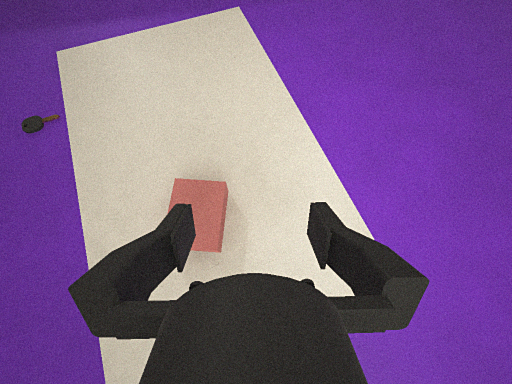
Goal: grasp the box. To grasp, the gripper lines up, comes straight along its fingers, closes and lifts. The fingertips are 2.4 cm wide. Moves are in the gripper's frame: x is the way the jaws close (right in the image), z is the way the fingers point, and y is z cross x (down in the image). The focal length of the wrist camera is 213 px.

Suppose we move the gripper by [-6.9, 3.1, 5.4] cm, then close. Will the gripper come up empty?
Yes.

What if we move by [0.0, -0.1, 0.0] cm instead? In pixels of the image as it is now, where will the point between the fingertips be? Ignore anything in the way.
[251, 218]

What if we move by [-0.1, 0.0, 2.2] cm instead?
[250, 202]
